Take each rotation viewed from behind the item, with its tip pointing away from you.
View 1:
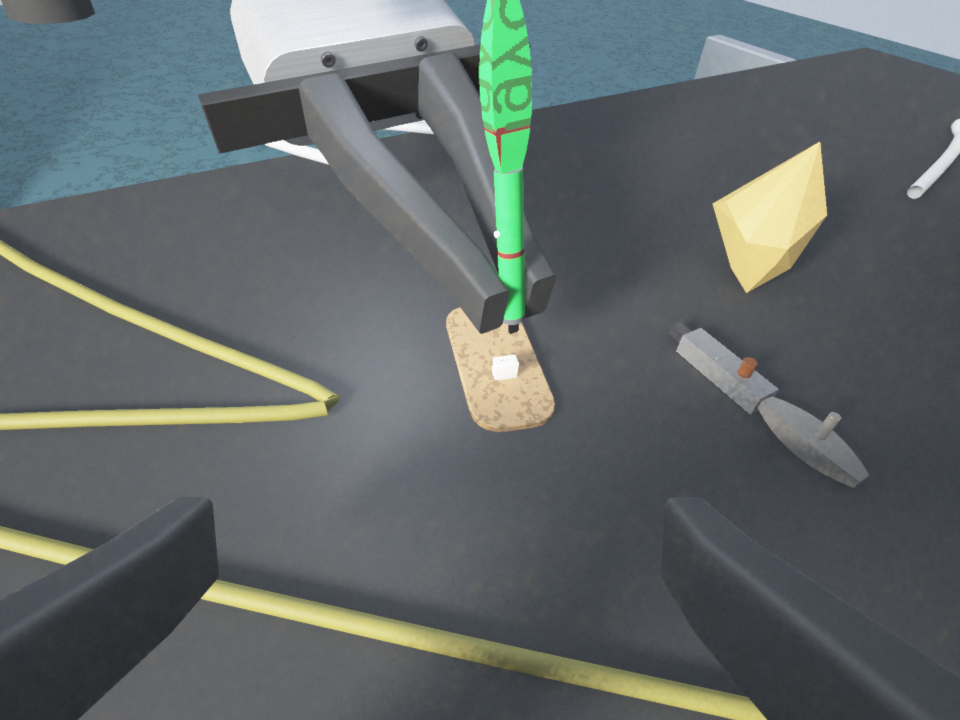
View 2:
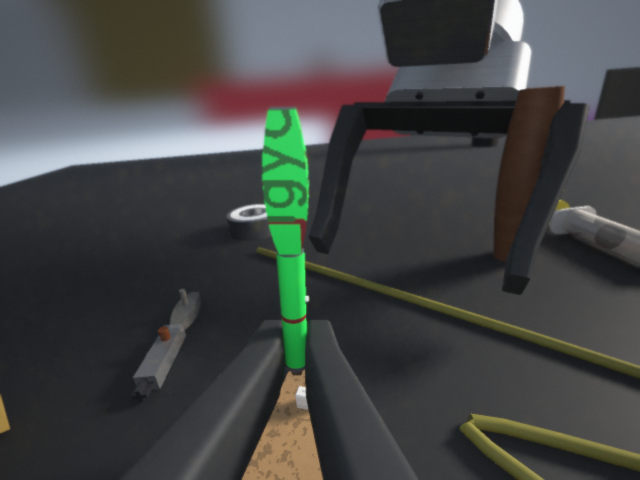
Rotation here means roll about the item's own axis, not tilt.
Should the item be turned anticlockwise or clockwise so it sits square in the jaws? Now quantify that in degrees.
0 degrees
